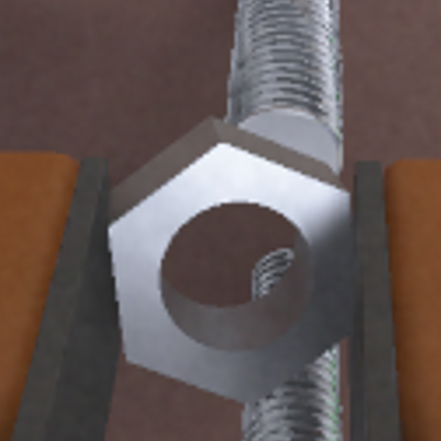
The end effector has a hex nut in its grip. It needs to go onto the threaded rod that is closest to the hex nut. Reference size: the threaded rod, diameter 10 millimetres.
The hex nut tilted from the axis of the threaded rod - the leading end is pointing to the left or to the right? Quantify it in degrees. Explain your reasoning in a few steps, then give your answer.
Leading end at x=224, y=238
10 mm back along its center line: x=240, y=284
If it were straight, that would be at x=216, y=332
The difference has a component of 21.2 px to the right
At about 15.22 px/mm, that's 21.2 / 15.22 = 1.4 mm
Its rear end leans asin(1.4 / 10) = 8° that way, so its leading end points to the left
=> 8 degrees left
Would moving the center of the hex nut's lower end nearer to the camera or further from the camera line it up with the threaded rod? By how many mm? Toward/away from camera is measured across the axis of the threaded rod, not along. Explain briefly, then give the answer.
Leading end at x=224, y=238, threaded rod at x=282, y=159
Gap along the axis ≈ 13.7 mm
Pushed straight on, it lands at x=234, y=133
Its miss has a component of 23.3 px nearer to the camera
Scale that way ≈ 10.17 px/mm
Offset = 23.3 / 10.17 = 2.3 mm
=> 2.3 mm further
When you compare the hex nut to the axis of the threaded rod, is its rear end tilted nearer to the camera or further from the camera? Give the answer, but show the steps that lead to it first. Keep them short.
Leading end at x=224, y=238
10 mm back along its center line: x=240, y=284
If it were straight, that would be at x=216, y=332
The difference has a component of 41.7 px nearer to the camera
At about 11.65 px/mm, that's 41.7 / 11.65 = 3.6 mm
Its rear end leans asin(3.6 / 10) = 21° that way, so its leading end points further from the camera
=> Nearer
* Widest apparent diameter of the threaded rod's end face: 117 px
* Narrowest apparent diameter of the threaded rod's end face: 96 px
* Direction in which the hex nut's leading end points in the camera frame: [-0.12, -0.18, 0.98]
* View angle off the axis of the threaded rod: 35 degrees
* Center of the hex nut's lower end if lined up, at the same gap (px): x=279, y=267
